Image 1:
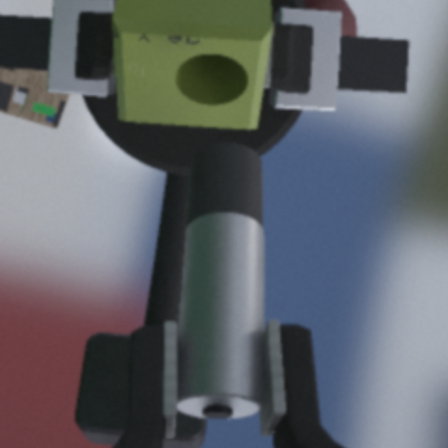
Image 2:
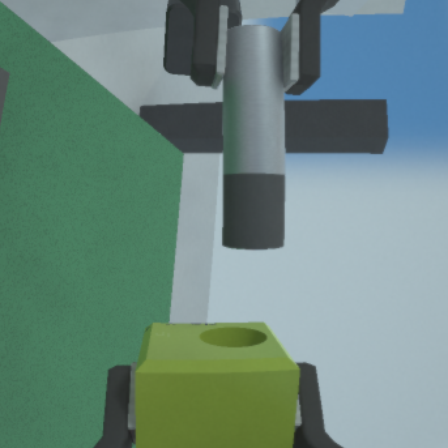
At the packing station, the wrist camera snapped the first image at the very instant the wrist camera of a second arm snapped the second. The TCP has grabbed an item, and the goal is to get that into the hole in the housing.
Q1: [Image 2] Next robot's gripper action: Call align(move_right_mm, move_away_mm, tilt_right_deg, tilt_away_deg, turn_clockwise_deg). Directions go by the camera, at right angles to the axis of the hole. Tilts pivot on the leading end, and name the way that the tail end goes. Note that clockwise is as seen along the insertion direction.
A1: align(-4.1, 0.9, 0, 0, 0)
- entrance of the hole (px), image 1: (211, 80)
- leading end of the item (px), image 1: (226, 163)
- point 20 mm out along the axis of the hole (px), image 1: (208, 151)
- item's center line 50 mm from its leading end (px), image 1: (217, 408)
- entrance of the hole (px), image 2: (233, 336)
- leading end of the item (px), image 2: (253, 246)
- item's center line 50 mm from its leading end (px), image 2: (251, 34)
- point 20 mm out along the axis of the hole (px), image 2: (235, 253)
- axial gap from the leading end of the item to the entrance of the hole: 2.18 cm
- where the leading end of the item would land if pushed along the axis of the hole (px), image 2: (250, 338)
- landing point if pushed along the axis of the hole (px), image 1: (229, 86)
